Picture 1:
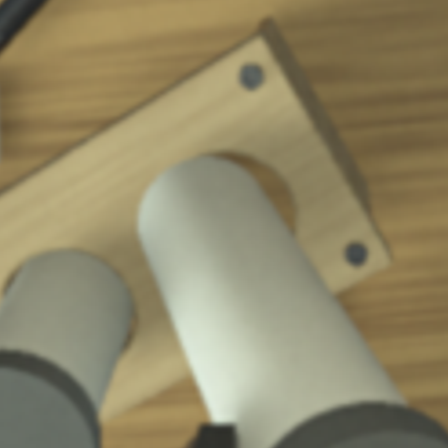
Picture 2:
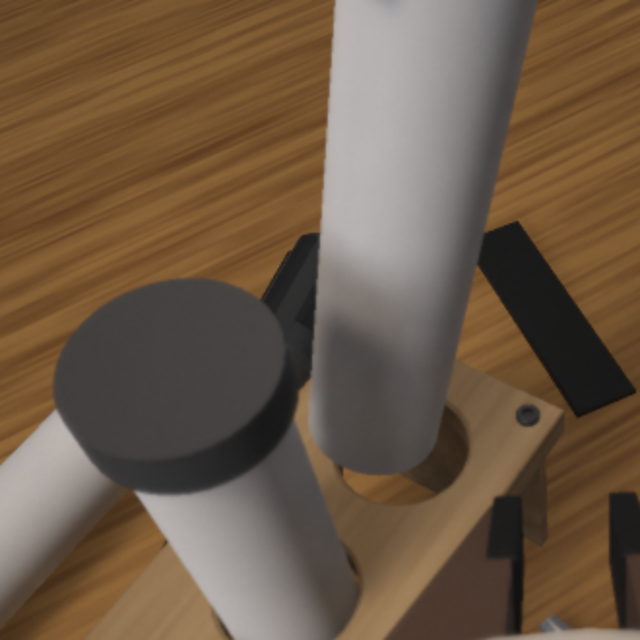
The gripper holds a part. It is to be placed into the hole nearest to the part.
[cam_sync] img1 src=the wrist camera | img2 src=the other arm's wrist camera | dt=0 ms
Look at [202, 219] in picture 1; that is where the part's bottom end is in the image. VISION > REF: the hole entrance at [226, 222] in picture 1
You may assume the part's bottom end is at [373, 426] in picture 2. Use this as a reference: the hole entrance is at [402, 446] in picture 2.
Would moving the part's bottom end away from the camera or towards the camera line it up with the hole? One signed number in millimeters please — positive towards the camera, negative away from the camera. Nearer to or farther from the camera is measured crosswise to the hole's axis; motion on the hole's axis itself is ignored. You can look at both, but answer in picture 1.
-1.3
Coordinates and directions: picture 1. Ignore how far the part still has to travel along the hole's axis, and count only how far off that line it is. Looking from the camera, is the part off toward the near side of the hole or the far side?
Near side
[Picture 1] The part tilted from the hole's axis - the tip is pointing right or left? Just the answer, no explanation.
left
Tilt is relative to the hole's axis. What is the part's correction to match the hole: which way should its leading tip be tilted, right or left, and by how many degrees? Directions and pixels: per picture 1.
Right, 14 degrees
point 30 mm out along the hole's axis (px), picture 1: [217, 269]
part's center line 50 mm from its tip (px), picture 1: [256, 319]
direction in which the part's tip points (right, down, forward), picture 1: [-0.23, -0.48, 0.85]
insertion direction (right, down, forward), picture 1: [0.01, -0.44, 0.90]
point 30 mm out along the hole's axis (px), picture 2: [379, 349]
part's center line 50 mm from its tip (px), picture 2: [402, 228]
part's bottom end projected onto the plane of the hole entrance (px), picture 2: [378, 446]
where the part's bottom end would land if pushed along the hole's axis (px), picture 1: [205, 210]
